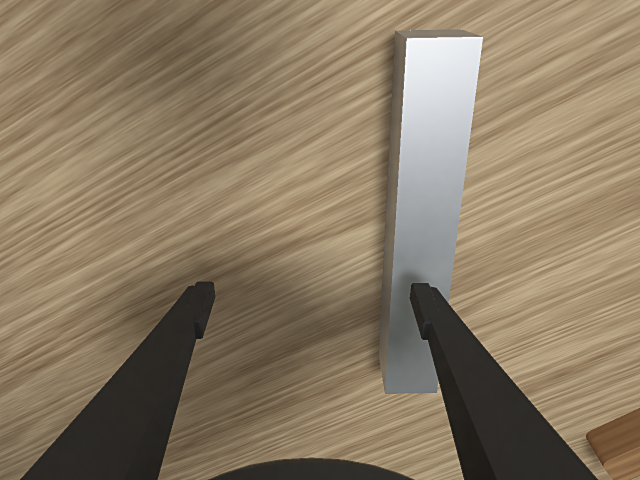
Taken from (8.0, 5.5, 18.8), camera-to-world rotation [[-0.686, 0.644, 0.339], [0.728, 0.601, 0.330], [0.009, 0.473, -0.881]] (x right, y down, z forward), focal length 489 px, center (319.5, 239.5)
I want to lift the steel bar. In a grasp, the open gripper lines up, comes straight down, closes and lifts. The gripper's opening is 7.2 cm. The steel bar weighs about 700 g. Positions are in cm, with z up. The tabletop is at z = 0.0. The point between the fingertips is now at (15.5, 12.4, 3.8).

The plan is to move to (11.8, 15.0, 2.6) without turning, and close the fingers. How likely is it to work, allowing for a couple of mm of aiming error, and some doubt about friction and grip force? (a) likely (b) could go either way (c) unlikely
b
